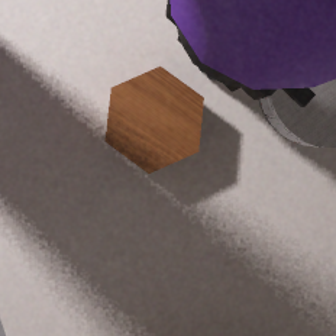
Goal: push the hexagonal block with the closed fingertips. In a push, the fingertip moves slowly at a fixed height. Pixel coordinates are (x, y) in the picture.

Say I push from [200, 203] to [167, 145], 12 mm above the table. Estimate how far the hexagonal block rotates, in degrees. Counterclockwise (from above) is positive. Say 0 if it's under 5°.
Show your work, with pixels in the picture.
In the picture, it goes mostly up.
The center of mass is at [154, 120].
The push's line passes through the center of mass.
Pushing up, through the center of mass, slides it with almost no turn.
Answer: 0
